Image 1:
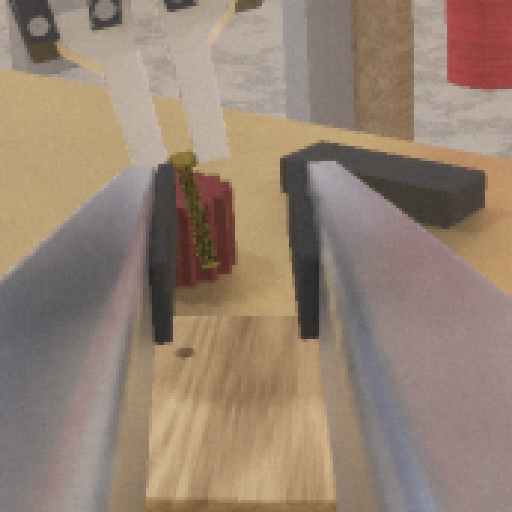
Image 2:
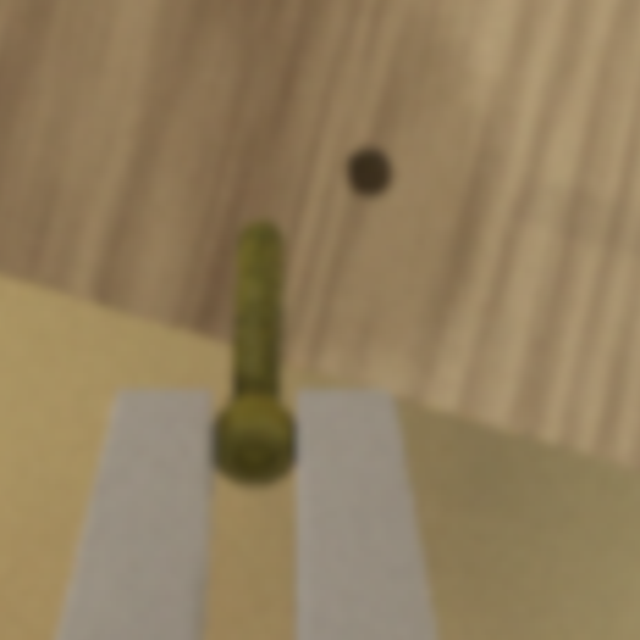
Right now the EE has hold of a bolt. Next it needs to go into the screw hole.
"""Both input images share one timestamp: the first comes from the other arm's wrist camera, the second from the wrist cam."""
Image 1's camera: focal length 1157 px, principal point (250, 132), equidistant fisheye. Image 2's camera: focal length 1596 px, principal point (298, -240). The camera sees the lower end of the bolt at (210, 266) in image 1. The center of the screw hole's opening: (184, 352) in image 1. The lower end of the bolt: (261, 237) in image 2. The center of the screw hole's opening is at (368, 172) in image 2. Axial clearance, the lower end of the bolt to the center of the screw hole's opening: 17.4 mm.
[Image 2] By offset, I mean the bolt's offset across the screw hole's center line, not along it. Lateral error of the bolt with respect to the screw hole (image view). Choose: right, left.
Left

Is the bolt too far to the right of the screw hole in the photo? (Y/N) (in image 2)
N

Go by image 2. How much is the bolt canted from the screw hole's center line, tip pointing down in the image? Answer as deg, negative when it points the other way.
-31

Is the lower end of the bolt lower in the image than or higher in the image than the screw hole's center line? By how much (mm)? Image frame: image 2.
Lower, 4.3 mm

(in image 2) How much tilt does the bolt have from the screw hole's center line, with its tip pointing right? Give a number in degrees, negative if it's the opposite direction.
-8
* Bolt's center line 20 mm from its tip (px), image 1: (186, 176)
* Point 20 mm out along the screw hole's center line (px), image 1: (178, 266)
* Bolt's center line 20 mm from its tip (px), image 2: (255, 407)
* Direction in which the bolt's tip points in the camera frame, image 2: [0.00, -0.35, 0.94]
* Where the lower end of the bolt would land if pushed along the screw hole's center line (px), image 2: (294, 217)
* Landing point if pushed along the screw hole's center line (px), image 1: (215, 340)

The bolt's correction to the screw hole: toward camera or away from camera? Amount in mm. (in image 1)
Toward camera, 5.0 mm.
